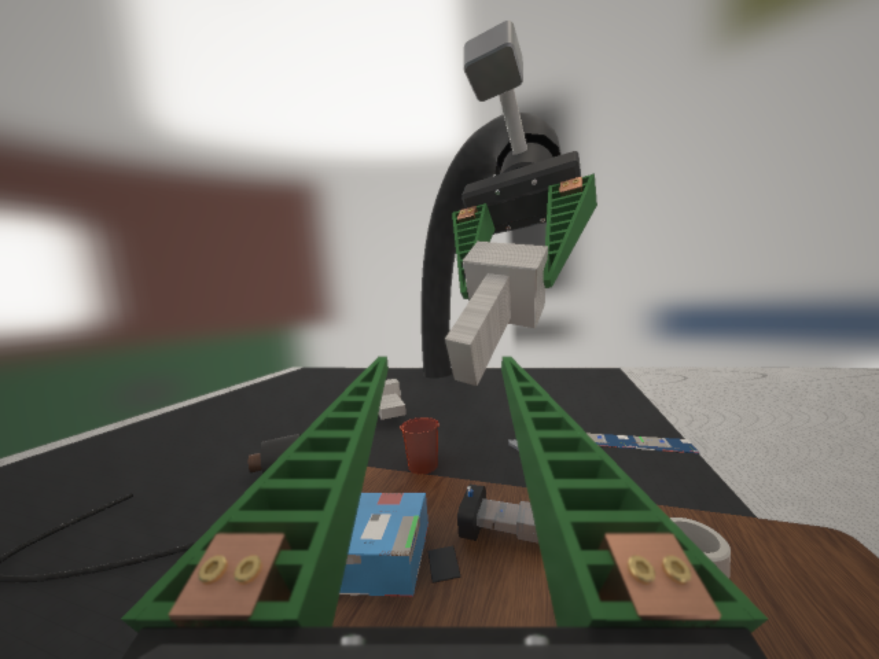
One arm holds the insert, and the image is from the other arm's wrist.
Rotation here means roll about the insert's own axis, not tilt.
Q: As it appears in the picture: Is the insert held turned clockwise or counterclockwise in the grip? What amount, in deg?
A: Clockwise, 12 degrees
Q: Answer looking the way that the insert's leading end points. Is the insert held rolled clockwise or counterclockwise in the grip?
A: Counterclockwise
